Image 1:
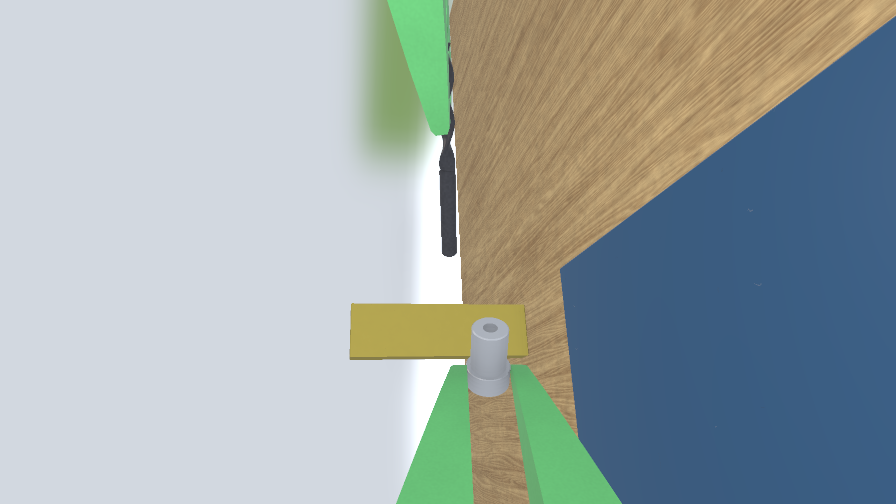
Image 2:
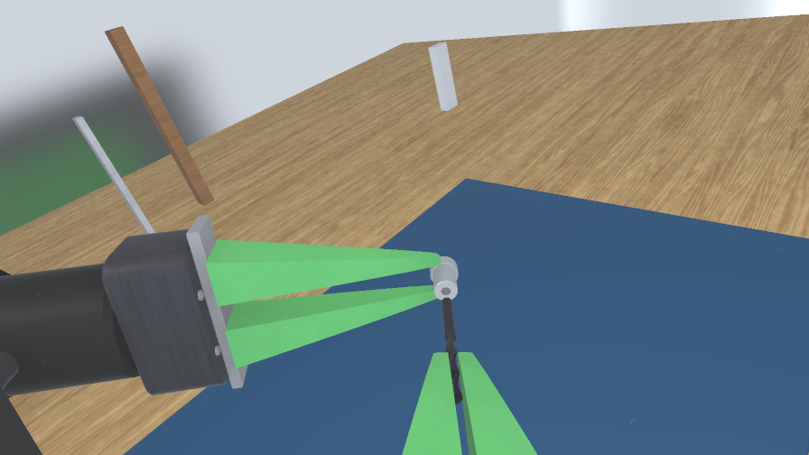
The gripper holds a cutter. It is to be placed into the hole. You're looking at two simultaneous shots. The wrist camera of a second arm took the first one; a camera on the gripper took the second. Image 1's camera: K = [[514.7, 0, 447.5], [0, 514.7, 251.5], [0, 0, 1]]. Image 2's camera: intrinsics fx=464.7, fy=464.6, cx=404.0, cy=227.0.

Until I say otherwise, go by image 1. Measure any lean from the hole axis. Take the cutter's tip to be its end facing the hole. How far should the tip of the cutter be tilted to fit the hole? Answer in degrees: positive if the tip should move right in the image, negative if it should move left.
-2°

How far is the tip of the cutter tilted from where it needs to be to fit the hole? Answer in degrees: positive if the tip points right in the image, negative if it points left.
+2°

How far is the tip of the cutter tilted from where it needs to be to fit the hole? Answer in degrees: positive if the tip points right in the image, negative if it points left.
+2°

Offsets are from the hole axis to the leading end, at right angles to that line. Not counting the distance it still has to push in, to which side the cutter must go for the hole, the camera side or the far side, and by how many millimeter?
To the far side, 1.5 mm.

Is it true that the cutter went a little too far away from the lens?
No

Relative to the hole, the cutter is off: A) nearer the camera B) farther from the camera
A

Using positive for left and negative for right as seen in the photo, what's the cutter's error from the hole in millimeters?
+14.0 mm

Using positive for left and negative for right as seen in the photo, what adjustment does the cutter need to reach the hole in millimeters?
-14.0 mm

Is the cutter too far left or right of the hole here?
left
